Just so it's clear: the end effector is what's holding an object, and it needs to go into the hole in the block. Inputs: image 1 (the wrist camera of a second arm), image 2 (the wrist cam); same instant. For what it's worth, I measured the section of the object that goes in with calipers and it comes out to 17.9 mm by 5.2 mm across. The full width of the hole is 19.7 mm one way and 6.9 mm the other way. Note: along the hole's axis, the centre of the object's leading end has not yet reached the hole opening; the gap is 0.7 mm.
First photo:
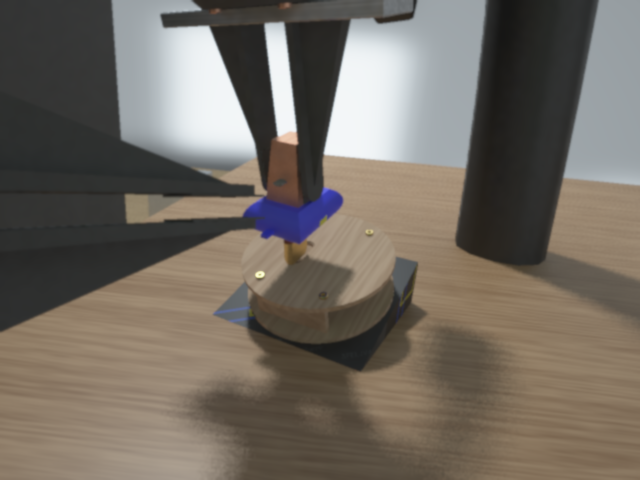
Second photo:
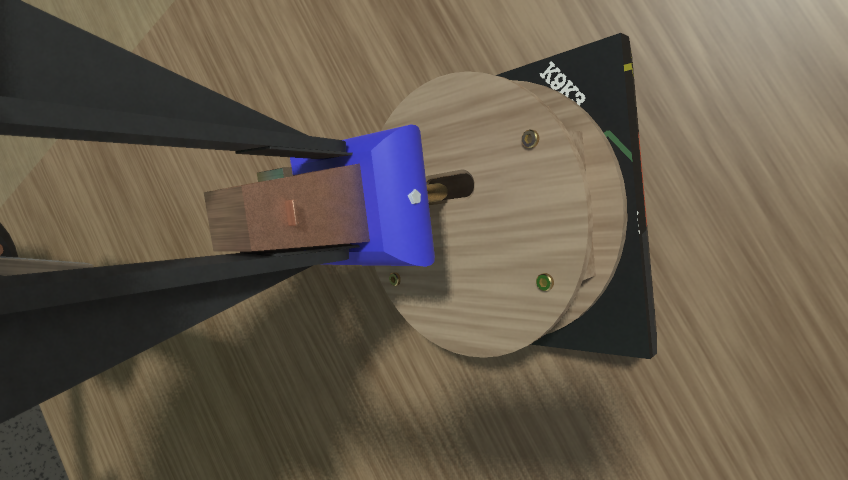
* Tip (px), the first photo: (296, 257)
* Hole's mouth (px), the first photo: (301, 251)
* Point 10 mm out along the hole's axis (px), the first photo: (299, 236)
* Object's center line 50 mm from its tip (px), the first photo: (293, 170)
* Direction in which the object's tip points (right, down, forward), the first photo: [-0.01, 0.84, 0.54]
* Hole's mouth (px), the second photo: (445, 187)
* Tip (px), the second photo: (428, 193)
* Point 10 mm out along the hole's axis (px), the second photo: (422, 189)
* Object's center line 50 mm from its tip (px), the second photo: (291, 211)
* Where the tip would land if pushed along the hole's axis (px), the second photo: (429, 192)
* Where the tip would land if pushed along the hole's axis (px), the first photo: (296, 258)
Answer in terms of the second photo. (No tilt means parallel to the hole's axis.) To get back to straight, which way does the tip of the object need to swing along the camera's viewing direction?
Toward the camera
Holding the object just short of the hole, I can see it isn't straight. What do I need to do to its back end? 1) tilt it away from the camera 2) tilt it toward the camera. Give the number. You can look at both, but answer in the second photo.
1
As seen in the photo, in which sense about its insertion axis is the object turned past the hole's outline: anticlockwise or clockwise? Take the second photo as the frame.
clockwise
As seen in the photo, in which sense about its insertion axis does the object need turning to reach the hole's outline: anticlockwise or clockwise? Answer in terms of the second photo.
anticlockwise
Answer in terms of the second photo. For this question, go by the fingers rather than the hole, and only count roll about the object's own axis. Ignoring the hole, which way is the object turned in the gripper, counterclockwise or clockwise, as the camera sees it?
It's turned counterclockwise in the gripper.
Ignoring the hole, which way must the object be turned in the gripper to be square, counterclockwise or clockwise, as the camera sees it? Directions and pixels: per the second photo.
It must be turned clockwise in the gripper.
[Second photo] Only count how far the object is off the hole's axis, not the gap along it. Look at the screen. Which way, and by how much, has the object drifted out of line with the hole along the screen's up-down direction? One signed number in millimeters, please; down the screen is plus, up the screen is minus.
+1.2 mm
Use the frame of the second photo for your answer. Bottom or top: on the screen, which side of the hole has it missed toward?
bottom
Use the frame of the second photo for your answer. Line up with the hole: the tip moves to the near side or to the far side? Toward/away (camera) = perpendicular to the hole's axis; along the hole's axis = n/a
Near side
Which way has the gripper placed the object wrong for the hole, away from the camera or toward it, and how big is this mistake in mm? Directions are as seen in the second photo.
Away from the camera, 6.5 mm.
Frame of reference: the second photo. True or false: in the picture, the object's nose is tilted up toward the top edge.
True
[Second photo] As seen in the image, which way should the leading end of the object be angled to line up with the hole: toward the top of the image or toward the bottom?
bottom
